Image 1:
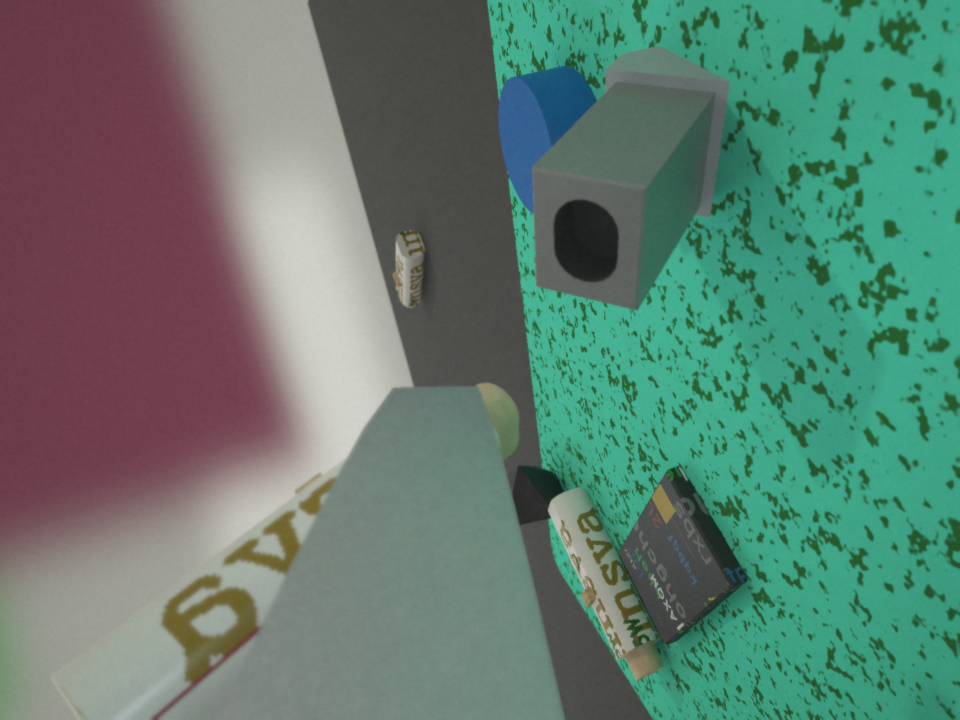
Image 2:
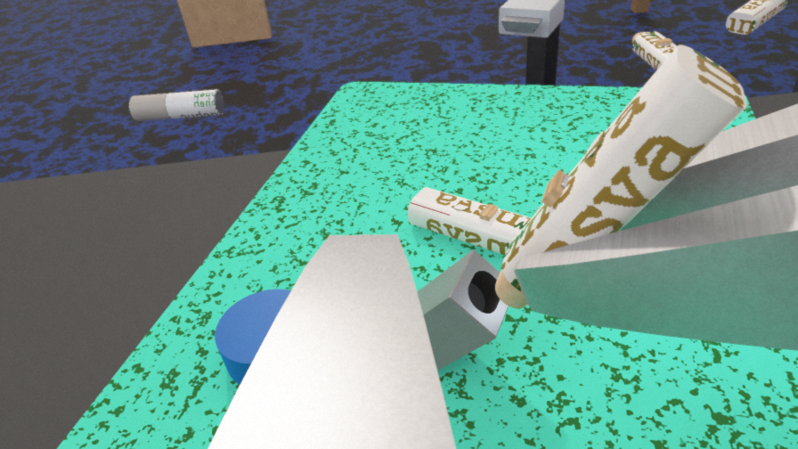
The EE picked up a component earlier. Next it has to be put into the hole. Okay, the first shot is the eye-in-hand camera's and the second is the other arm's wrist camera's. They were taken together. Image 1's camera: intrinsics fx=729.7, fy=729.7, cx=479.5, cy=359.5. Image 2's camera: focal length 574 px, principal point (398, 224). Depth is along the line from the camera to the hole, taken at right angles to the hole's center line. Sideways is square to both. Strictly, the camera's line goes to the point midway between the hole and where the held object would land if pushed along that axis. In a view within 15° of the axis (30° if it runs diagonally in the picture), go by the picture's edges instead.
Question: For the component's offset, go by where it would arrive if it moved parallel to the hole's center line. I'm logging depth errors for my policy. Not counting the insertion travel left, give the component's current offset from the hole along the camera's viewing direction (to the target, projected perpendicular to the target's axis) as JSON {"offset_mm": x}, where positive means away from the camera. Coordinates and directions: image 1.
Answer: {"offset_mm": 15.8}
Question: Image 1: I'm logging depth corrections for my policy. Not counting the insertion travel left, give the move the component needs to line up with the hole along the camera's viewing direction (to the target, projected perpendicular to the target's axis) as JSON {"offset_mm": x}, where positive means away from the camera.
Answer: {"offset_mm": -15.8}
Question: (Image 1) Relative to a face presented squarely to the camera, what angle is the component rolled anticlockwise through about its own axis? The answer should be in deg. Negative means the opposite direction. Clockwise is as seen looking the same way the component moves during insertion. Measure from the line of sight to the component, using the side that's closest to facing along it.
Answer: 36
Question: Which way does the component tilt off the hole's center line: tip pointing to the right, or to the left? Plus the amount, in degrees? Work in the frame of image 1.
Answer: right, 12°
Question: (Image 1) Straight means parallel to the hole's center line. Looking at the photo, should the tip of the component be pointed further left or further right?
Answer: It should be pointed further left.
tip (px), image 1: (496, 417)
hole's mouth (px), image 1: (585, 242)
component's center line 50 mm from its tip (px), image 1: (172, 690)
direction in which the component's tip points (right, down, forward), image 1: [0.63, -0.47, 0.62]
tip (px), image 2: (512, 288)
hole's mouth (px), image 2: (484, 291)
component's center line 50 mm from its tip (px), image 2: (678, 109)
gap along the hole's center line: 22.1 mm
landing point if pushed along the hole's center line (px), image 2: (453, 325)
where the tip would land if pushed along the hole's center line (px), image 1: (561, 325)
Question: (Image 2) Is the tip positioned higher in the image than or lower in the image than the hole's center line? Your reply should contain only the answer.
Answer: lower
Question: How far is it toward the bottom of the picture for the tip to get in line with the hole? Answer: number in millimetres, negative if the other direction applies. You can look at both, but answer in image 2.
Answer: -2.9
